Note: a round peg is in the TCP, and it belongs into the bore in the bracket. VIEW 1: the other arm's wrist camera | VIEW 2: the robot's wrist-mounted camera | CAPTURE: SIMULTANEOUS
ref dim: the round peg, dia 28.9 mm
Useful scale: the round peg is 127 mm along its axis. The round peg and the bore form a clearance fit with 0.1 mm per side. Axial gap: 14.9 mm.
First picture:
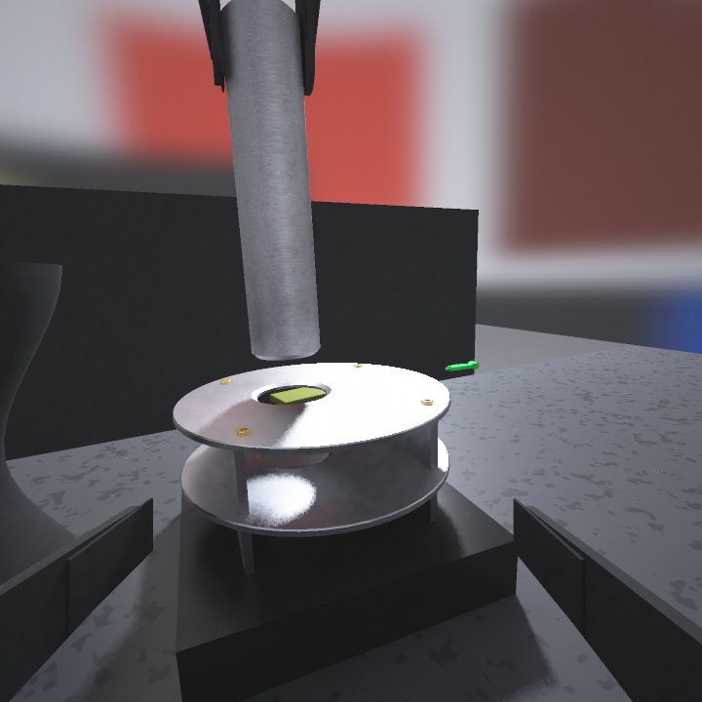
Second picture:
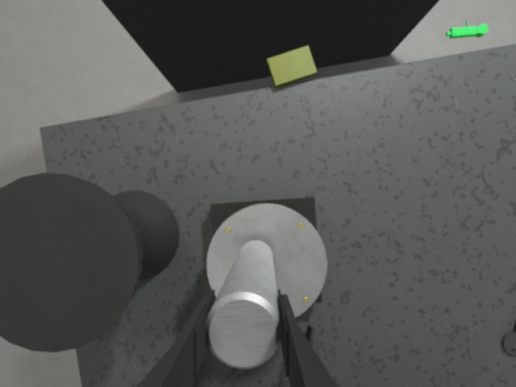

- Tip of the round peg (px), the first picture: (286, 354)
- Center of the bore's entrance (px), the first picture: (292, 392)
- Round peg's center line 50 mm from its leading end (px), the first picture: (277, 232)
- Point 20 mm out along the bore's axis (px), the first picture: (289, 344)
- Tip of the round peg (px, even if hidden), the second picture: (255, 256)
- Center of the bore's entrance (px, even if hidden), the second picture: (256, 260)
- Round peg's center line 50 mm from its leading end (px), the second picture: (252, 273)
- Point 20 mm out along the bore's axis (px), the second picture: (256, 266)
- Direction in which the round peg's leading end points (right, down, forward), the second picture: [0.03, 0.02, 1.00]
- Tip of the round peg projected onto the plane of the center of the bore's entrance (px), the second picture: (256, 252)
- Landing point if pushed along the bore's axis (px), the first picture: (288, 387)
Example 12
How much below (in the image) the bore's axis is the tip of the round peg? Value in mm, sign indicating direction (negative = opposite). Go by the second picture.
-7.0
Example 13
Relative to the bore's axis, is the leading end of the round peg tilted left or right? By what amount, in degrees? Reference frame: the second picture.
Right, 1 degree
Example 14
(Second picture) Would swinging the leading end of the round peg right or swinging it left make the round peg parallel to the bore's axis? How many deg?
Left, 1 degree
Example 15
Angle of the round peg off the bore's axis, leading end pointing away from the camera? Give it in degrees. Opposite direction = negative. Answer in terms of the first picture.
0
